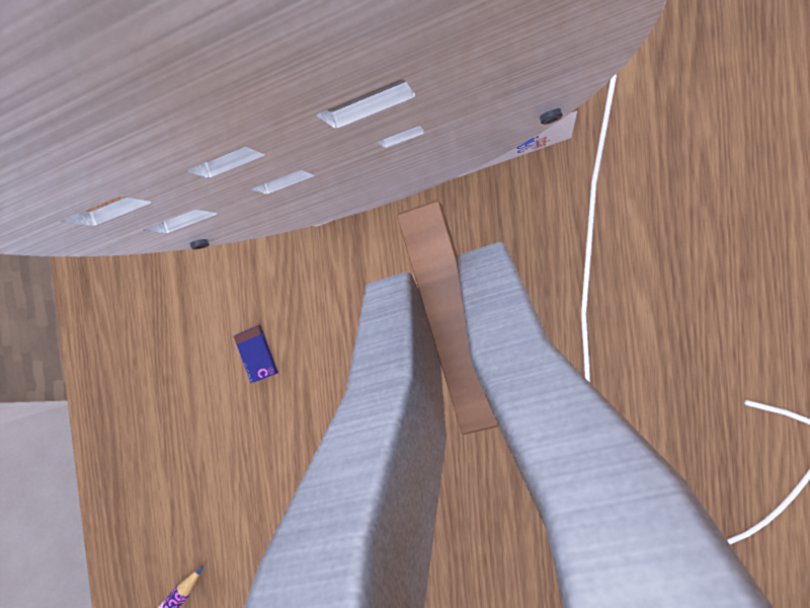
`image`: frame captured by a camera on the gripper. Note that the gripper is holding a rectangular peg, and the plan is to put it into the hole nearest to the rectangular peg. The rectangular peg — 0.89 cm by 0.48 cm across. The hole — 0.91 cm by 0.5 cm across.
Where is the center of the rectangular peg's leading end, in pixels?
[418, 208]

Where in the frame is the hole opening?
[401, 137]

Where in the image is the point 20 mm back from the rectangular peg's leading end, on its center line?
[447, 303]

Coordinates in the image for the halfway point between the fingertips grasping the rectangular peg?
[446, 298]

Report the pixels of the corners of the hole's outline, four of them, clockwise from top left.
[377, 142], [418, 126], [424, 132], [384, 148]

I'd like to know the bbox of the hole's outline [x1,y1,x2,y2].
[377, 126, 424, 148]

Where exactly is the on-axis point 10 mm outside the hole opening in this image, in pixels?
[414, 183]

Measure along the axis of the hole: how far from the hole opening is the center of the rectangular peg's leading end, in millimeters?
15.6 mm

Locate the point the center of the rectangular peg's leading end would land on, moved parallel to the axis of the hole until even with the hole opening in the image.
[397, 133]

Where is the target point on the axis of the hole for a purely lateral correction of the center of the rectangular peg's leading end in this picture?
[421, 209]

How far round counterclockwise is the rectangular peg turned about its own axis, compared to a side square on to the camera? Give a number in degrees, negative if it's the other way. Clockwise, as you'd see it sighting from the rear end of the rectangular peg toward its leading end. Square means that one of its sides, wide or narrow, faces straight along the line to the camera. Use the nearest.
8

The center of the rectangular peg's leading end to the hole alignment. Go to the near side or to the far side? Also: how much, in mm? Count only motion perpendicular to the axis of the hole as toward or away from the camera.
2.9 mm to the far side

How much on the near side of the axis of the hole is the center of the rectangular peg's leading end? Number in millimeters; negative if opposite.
2.9

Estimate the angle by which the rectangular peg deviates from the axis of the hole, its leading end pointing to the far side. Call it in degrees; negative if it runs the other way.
0

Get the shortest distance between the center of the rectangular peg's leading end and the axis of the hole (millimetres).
2.9
